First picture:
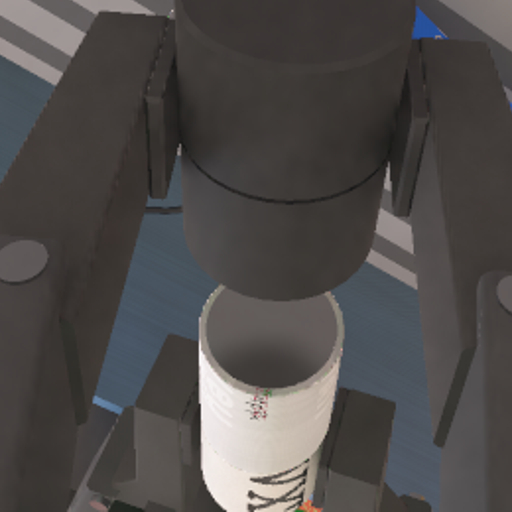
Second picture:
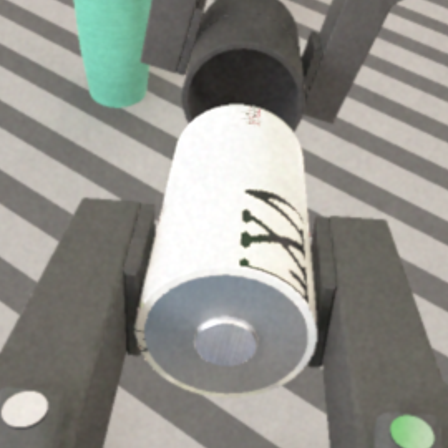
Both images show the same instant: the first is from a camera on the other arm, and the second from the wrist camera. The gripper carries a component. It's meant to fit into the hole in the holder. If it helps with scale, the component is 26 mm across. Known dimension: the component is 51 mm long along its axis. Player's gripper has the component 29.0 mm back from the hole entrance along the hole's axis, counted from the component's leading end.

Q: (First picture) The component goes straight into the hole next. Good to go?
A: Yes. It's lined up and straight, so guide it straight in.
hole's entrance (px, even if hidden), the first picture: (280, 219)
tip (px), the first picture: (272, 325)
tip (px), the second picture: (238, 162)
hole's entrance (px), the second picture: (243, 102)
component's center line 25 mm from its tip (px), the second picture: (233, 235)
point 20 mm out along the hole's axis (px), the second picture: (240, 141)
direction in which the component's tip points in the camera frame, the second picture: [0.02, -0.57, 0.82]
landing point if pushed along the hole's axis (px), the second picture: (243, 102)
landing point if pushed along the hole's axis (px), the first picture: (280, 219)
